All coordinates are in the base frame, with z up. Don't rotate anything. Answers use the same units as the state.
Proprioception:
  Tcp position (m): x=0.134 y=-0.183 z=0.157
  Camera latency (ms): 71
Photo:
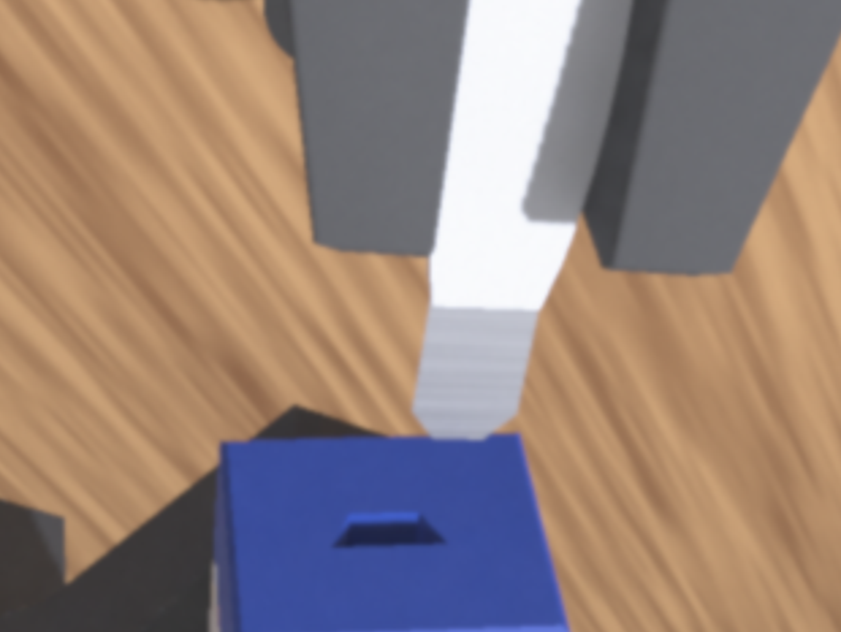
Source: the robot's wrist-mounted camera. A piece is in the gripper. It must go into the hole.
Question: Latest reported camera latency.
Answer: 71 ms

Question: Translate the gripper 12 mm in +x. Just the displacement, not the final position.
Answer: x=0.012 y=0.000 z=0.000
